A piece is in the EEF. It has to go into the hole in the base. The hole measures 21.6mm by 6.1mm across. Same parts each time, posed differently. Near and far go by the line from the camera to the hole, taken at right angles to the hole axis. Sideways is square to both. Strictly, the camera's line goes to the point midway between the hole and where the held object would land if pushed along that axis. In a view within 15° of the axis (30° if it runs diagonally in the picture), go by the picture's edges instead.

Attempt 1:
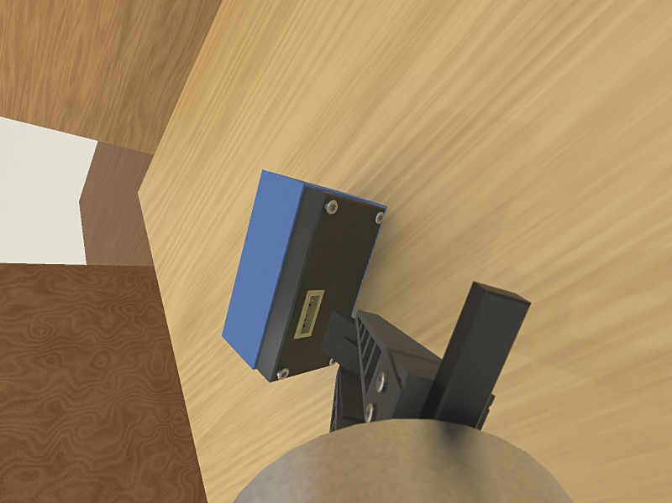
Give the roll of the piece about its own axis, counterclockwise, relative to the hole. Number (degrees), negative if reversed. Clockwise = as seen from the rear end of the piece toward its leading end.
0
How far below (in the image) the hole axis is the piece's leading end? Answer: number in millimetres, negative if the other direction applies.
0.0
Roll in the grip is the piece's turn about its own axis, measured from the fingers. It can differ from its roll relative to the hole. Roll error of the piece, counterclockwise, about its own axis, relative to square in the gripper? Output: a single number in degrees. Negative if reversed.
0
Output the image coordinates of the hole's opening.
(310, 314)
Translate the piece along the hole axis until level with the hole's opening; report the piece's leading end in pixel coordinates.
(310, 314)
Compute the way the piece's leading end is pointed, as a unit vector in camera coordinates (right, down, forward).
[-0.68, -0.34, 0.65]

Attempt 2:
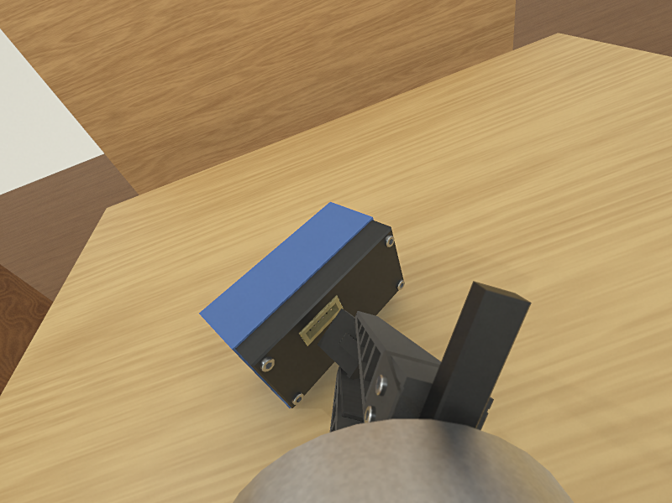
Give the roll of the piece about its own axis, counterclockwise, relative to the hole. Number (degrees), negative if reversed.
22
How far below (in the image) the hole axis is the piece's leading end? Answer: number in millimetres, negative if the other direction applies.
0.0
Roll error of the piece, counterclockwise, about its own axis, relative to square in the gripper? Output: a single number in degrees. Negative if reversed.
-23
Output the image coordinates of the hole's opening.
(323, 321)
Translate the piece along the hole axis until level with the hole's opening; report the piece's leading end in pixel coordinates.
(322, 320)
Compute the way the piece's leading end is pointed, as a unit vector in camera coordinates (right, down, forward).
[-0.61, -0.36, 0.71]

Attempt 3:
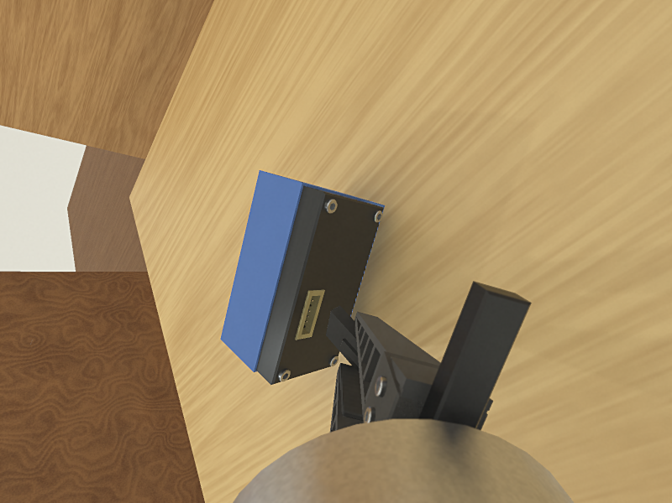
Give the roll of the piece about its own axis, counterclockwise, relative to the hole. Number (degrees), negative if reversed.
30
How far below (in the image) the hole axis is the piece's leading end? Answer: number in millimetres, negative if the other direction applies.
-3.6
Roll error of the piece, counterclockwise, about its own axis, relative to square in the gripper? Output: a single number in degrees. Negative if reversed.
30
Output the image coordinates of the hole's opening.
(310, 315)
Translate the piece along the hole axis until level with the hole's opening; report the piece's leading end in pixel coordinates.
(311, 306)
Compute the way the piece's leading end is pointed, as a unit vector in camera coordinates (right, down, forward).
[-0.64, -0.61, 0.47]

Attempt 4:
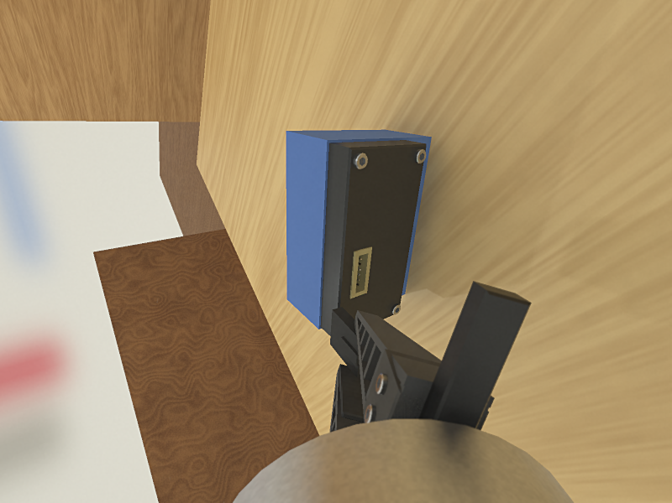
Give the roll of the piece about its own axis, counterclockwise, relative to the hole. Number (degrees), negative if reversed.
0
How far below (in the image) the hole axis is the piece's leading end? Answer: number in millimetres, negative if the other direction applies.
28.6
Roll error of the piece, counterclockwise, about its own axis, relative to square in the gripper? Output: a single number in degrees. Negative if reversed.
18
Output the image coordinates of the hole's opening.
(361, 273)
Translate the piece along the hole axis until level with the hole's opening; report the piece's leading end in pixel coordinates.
(329, 320)
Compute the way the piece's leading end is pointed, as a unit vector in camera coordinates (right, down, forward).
[-0.49, -0.40, 0.77]

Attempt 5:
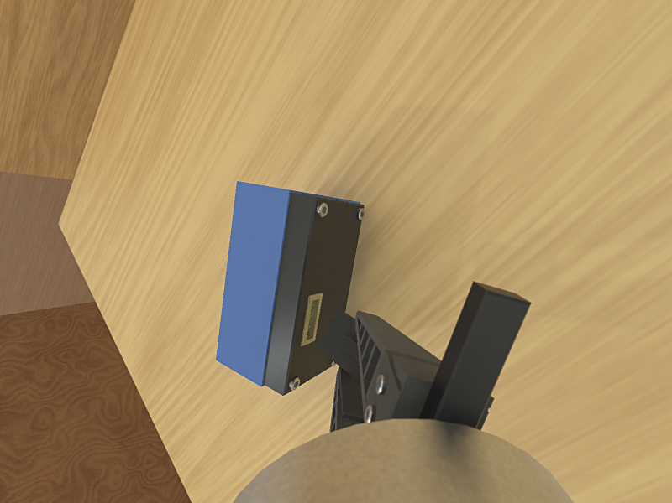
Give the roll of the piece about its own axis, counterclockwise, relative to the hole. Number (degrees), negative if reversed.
-18
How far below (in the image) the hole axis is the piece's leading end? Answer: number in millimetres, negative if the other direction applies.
1.1
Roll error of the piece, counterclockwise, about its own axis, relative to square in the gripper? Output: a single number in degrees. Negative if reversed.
-15
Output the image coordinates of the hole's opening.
(312, 319)
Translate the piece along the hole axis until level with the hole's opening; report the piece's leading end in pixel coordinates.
(309, 320)
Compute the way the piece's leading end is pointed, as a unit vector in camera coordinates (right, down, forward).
[-0.68, -0.34, 0.65]

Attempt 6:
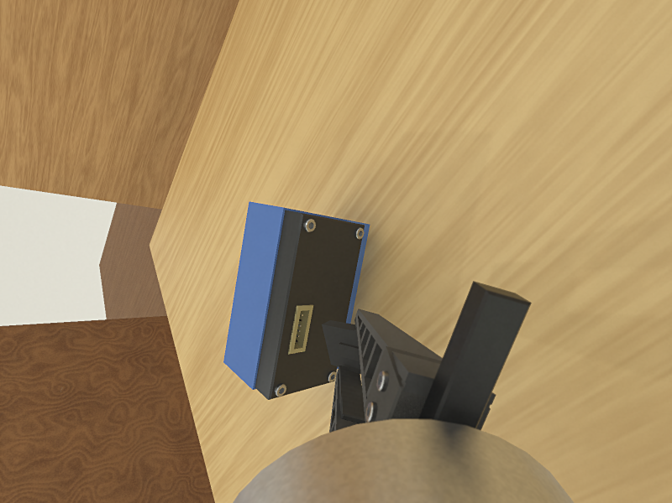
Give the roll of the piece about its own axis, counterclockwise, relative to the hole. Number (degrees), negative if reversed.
18
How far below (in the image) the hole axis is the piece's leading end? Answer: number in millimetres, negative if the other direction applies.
-1.7
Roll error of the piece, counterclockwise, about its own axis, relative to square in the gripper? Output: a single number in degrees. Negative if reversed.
20
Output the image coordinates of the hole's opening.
(301, 329)
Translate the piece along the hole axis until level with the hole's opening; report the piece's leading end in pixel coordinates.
(301, 326)
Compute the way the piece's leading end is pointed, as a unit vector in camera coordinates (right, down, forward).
[-0.65, 0.04, 0.76]

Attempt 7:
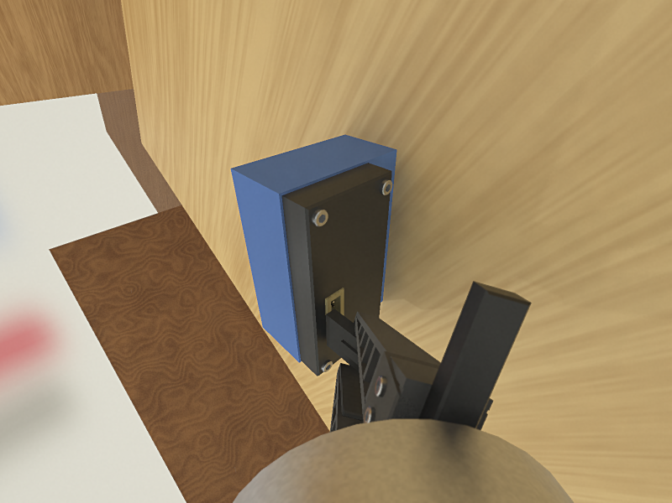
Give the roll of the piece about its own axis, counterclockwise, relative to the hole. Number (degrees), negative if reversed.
-1
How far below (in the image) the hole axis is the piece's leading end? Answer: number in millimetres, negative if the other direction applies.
6.4
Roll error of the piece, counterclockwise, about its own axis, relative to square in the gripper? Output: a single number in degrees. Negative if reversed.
27
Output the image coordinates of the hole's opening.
(336, 314)
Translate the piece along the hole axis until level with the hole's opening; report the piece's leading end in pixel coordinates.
(329, 326)
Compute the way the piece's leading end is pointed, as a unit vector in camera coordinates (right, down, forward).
[-0.68, -0.41, 0.61]

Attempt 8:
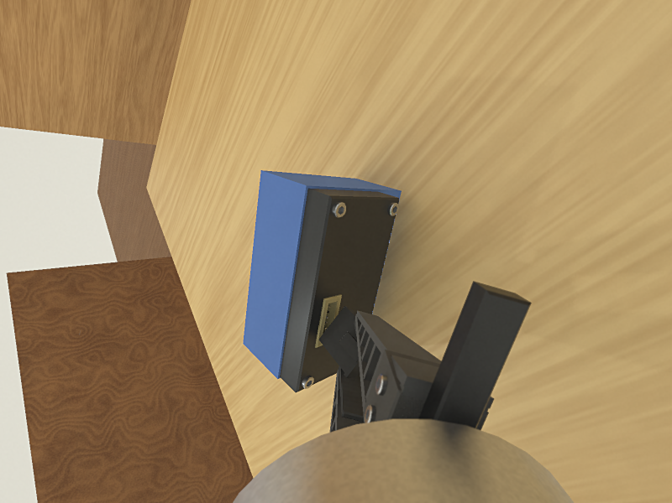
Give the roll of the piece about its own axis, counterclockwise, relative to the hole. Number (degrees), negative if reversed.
-29
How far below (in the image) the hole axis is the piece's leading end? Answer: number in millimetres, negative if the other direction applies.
-0.7
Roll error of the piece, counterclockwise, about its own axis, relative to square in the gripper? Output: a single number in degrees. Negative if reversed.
-21
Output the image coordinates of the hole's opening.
(329, 321)
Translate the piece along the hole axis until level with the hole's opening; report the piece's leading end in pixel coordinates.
(331, 321)
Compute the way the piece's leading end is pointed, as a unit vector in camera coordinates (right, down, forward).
[-0.53, -0.45, 0.72]
